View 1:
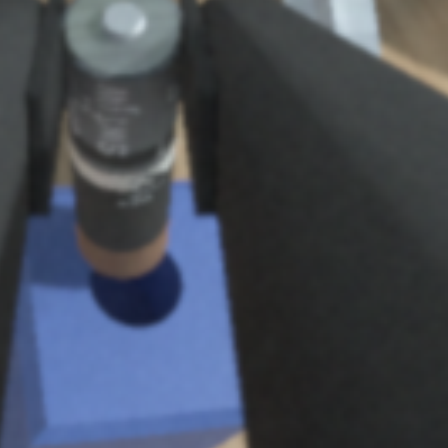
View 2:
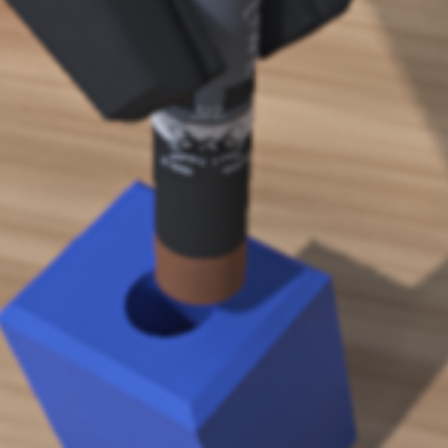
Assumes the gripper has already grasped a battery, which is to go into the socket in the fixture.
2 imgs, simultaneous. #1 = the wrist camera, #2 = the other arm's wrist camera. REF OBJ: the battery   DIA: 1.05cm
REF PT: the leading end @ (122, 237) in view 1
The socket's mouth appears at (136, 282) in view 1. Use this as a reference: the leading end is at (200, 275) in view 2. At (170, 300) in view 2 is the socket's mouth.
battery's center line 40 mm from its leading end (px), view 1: (122, 52)
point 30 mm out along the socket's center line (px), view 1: (202, 189)
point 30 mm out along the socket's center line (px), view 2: (111, 119)
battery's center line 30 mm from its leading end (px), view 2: (203, 64)
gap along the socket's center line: 5 mm
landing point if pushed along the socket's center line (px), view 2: (208, 302)
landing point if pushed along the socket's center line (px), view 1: (113, 251)
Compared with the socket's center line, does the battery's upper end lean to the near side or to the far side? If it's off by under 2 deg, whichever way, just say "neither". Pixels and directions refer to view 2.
far side
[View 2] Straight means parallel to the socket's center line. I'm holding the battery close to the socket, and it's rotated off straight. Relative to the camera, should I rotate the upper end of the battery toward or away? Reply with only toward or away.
toward
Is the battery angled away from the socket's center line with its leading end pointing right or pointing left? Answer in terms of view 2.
left
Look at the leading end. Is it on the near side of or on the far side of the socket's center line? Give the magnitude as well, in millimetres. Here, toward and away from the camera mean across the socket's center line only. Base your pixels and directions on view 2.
near side, 2 mm
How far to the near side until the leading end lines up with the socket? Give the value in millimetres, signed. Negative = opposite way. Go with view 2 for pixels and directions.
-2
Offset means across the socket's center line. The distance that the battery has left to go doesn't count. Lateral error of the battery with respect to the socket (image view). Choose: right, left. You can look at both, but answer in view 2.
Right
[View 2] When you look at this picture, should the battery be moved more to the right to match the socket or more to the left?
left
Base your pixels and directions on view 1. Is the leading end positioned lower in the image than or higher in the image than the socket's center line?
higher
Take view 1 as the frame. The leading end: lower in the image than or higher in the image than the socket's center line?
higher
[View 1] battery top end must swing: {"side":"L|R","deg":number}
{"side":"R","deg":12}
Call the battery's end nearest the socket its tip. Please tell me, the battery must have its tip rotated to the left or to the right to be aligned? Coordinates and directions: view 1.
To the left.
